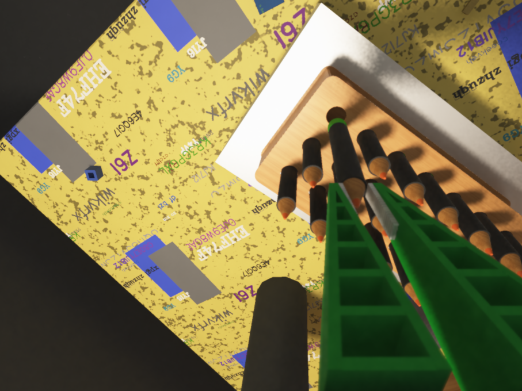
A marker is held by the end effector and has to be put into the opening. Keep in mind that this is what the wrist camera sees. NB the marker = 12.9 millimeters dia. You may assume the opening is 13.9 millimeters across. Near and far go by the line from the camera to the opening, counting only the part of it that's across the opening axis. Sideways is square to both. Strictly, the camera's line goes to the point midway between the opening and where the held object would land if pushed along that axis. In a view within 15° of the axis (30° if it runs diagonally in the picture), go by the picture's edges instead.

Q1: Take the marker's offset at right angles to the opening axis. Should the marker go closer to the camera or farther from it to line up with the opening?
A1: Closer
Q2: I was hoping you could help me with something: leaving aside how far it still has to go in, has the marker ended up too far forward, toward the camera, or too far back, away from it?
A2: back
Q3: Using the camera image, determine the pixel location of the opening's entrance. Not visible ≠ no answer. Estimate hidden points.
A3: (336, 116)
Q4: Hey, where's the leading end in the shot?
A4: (337, 126)
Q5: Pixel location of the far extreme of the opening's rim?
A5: (338, 125)
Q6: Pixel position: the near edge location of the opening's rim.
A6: (333, 106)
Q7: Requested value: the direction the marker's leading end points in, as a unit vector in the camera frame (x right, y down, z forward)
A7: [0.13, -0.48, 0.87]
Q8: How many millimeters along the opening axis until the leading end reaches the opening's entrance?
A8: 7.4 mm
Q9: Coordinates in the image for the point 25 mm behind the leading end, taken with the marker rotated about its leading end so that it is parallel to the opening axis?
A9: (340, 139)
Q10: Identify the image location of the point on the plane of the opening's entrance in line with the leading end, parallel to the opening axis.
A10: (336, 123)
